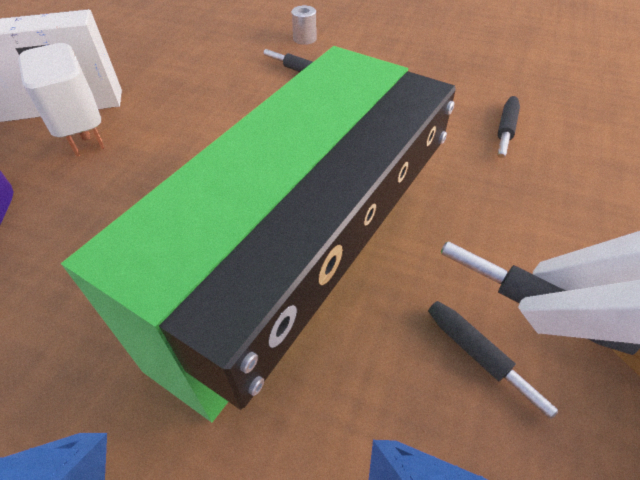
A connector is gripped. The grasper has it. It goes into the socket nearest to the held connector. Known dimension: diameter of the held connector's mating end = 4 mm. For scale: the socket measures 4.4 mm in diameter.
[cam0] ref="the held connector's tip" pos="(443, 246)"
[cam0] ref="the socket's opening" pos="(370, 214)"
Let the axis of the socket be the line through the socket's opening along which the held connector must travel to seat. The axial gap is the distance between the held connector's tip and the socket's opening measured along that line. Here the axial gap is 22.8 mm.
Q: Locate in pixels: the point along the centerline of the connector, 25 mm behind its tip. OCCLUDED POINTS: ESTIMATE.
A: (531, 291)

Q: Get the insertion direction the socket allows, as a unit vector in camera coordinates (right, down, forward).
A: [-0.84, -0.41, 0.36]

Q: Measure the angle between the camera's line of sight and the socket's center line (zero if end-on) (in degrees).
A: 73

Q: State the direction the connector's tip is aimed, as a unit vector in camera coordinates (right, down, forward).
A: [-0.84, -0.46, 0.29]

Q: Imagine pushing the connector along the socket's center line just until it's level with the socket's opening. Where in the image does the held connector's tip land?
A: (370, 214)

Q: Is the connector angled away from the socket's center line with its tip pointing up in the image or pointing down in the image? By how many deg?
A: 3° up
